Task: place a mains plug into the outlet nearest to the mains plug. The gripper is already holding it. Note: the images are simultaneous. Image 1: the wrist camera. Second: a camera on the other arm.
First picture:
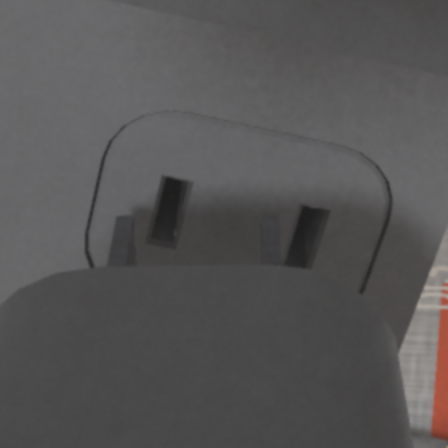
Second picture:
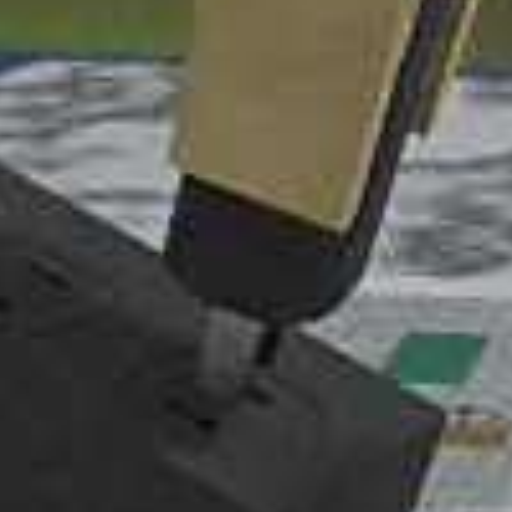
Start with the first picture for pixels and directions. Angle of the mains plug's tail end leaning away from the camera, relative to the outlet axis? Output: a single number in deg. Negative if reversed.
1.0

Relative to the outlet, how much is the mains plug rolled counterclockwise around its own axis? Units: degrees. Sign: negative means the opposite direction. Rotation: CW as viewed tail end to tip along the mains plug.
14.0

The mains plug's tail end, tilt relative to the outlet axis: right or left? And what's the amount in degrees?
1.3° right

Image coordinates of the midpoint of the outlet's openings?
(237, 226)

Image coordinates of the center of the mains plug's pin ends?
(198, 240)

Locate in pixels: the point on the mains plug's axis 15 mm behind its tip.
(189, 368)

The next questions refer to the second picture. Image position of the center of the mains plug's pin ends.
(234, 377)

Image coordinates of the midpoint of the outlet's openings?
(219, 401)

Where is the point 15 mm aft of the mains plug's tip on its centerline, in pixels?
(263, 274)

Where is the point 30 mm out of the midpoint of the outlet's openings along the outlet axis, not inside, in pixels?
(283, 189)

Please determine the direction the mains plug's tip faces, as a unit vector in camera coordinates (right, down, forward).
[-0.25, 0.79, 0.56]

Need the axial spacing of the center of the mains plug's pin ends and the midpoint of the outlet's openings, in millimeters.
2

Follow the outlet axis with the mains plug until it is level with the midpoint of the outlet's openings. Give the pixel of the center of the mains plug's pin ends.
(229, 393)

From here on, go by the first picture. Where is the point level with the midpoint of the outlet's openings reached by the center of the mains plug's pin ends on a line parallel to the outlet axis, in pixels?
(200, 224)

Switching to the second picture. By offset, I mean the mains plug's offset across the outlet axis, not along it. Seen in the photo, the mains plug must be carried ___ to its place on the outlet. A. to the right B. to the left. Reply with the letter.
B
